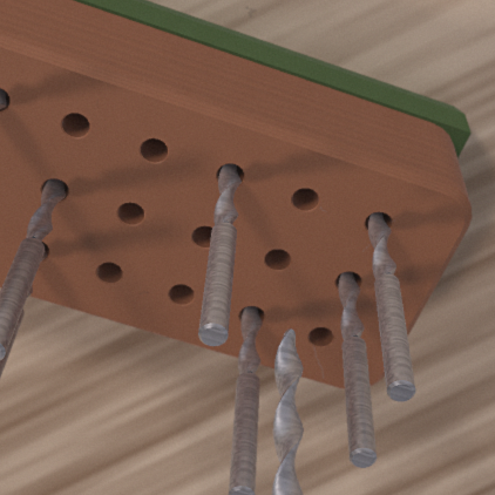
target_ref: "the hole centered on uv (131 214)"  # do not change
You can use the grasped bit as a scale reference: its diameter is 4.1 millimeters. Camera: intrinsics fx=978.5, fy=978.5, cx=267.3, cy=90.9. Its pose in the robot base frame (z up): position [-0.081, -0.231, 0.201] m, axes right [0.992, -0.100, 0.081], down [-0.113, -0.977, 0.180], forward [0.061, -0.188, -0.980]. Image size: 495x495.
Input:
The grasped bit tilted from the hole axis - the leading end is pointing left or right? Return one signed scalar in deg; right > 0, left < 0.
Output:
-1
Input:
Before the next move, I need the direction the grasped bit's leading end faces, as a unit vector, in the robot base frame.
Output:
[0.14, 0.39, -0.91]
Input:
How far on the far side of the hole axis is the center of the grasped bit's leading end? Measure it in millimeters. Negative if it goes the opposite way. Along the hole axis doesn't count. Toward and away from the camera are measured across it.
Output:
-6.4
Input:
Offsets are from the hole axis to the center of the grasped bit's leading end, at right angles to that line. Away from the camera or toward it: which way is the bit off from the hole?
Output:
toward
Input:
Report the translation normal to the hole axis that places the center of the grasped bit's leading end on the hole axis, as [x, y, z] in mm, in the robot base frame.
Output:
[-28.3, 0.7, -3.6]
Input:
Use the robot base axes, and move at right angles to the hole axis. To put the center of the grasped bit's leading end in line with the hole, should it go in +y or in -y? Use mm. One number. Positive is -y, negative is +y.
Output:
-0.7
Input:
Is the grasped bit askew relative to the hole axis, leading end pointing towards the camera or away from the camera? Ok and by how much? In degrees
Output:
Towards, 7°
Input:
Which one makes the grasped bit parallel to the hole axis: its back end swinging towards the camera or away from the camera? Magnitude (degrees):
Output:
Towards, 7°
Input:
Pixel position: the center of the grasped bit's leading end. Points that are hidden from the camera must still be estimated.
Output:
(289, 338)
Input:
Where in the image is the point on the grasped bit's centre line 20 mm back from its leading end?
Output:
(288, 457)
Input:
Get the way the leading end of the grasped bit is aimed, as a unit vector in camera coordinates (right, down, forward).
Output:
[0.02, -0.56, 0.83]
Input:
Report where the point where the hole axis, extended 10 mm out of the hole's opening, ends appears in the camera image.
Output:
(122, 247)
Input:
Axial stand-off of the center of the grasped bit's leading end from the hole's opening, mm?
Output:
34.9 mm
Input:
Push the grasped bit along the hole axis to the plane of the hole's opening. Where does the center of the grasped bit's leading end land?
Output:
(289, 205)
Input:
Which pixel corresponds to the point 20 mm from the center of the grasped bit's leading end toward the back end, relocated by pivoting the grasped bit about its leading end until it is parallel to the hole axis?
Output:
(288, 444)
